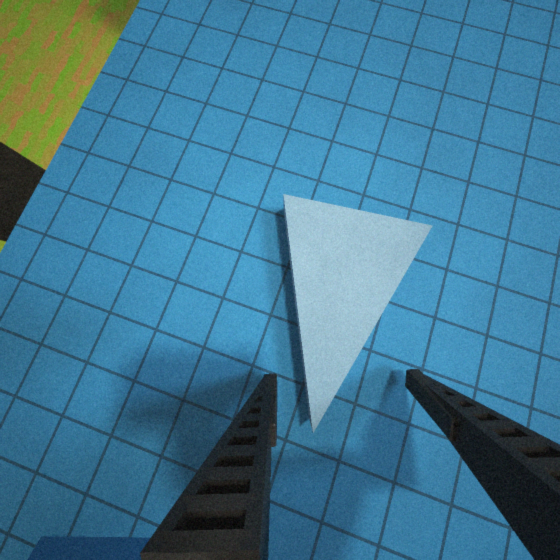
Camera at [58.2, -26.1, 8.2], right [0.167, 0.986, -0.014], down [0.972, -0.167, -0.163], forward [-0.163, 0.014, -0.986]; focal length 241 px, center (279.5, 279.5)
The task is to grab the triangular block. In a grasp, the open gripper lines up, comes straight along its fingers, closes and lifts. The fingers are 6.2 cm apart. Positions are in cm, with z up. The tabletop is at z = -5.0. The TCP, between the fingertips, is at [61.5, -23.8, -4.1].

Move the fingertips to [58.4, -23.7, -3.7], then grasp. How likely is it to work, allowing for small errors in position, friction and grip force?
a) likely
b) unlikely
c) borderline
c

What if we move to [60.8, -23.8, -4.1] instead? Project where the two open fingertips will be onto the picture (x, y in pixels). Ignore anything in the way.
[274, 367] and [401, 362]

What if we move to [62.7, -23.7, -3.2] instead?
[284, 414] and [425, 409]

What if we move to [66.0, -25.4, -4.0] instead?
[257, 493] and [396, 489]

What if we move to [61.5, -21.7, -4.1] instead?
[320, 373] and [447, 369]

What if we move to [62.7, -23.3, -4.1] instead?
[292, 405] and [422, 401]
